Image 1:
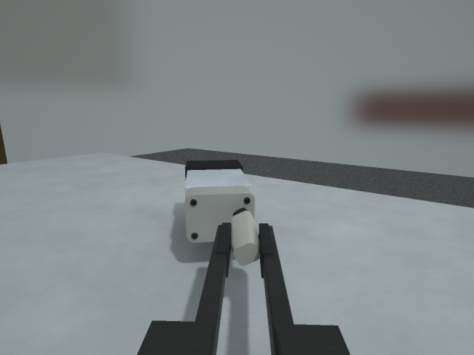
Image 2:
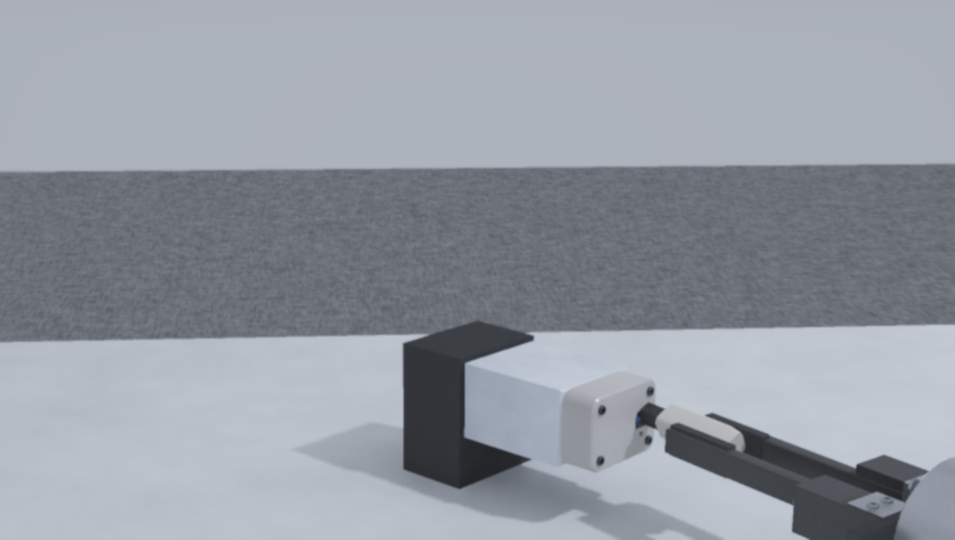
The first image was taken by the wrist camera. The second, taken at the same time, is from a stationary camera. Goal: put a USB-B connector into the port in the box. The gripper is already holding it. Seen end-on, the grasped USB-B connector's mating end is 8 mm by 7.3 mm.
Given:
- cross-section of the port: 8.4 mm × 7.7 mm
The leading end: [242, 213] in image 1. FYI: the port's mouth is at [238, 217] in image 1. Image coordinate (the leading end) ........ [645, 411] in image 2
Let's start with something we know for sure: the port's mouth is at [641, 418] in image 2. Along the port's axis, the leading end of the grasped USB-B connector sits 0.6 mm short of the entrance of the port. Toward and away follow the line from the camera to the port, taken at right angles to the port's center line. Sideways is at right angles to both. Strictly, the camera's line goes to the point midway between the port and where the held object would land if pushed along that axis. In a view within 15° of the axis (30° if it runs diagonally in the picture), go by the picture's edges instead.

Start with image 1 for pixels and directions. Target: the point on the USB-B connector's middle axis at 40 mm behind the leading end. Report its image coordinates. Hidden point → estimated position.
[245, 244]
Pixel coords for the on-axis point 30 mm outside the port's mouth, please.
[246, 237]
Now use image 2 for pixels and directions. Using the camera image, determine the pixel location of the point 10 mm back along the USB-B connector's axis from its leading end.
[663, 418]
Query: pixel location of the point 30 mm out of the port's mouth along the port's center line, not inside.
[699, 435]
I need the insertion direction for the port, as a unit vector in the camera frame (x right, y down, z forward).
[-0.74, -0.17, 0.65]
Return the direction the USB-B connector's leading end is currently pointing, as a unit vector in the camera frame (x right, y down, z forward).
[-0.67, -0.24, 0.71]
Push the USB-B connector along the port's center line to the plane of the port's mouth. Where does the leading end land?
[644, 411]
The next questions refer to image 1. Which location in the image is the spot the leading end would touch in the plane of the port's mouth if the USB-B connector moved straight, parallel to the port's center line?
[242, 213]
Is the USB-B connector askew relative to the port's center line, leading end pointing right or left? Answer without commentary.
Right
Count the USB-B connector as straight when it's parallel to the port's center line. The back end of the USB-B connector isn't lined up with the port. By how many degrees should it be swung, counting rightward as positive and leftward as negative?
+7°
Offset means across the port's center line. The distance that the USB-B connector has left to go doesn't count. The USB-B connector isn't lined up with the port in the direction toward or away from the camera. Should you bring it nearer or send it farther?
Farther
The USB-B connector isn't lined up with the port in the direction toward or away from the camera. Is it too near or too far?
Too near
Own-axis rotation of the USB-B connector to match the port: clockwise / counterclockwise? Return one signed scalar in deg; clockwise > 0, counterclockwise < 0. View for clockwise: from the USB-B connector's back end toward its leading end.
26
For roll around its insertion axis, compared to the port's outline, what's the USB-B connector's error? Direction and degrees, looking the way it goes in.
Counterclockwise 26°
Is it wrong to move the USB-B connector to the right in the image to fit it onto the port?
Yes
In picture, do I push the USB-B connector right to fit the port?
No
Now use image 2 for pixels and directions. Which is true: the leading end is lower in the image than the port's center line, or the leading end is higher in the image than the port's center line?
Higher
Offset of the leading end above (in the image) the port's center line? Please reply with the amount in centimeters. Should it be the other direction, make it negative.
0.34
